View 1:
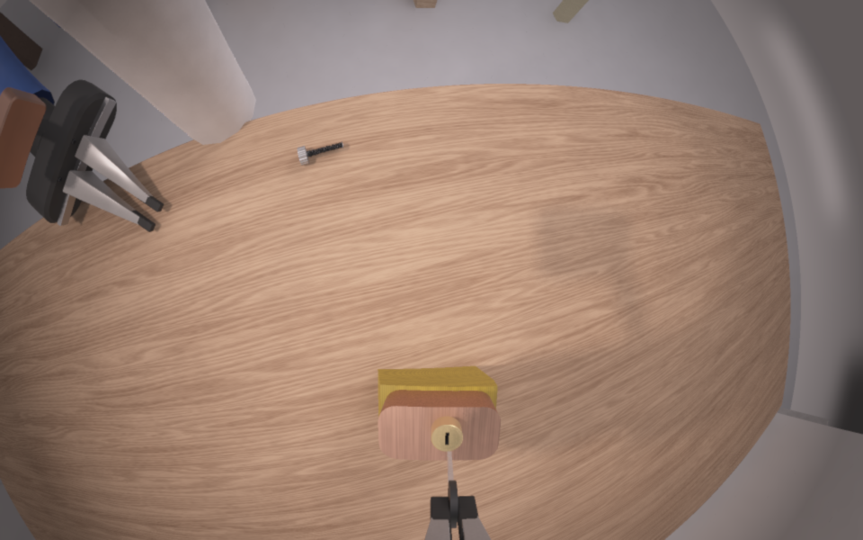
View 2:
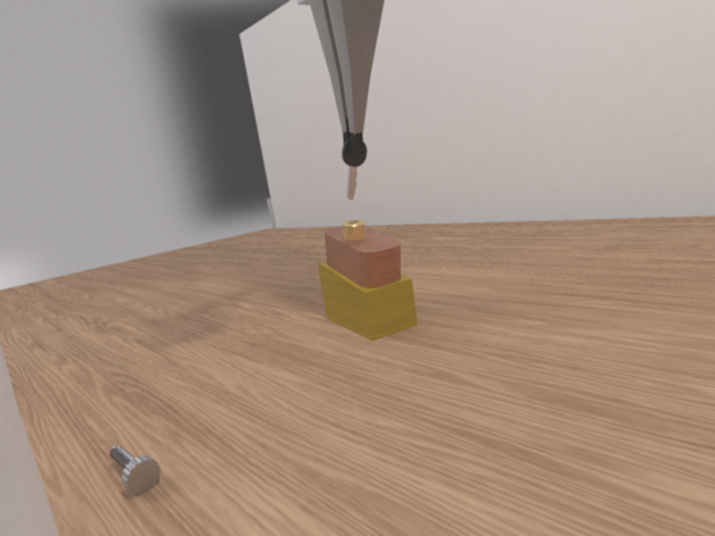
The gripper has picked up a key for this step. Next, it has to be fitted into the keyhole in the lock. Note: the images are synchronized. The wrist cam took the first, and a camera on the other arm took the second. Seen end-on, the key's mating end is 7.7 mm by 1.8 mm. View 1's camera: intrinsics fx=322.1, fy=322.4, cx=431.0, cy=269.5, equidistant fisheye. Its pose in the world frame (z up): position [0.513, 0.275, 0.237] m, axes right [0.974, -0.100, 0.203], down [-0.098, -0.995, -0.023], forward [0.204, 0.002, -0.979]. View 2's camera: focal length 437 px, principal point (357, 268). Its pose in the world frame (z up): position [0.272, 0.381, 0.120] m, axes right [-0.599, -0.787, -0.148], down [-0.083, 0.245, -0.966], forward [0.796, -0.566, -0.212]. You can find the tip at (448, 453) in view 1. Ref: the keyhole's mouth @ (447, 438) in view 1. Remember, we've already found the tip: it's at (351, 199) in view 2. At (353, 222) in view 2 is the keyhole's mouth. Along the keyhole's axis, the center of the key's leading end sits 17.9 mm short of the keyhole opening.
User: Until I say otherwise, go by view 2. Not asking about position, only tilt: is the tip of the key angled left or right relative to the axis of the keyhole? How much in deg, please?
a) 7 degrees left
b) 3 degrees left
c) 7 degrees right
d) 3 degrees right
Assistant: a
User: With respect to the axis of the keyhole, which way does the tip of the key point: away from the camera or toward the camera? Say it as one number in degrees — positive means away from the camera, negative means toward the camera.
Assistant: -4
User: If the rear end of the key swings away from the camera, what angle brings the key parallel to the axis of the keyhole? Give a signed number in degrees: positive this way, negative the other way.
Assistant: -4
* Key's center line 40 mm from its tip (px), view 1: (453, 513)
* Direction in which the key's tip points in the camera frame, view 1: [0.00, -0.12, 0.99]
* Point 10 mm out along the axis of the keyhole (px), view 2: (352, 209)
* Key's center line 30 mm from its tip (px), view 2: (354, 159)
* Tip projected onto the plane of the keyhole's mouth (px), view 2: (352, 222)
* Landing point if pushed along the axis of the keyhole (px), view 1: (447, 436)
